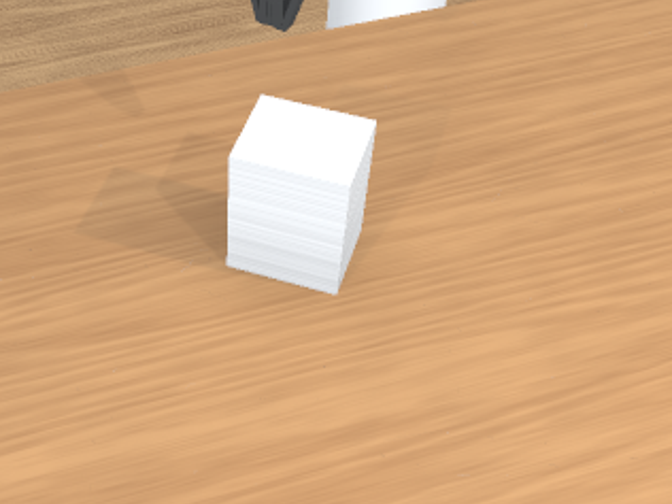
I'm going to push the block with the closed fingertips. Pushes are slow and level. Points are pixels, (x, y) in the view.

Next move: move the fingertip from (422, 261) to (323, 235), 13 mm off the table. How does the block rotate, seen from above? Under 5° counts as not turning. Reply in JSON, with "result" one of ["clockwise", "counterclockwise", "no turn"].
{"result": "no turn"}
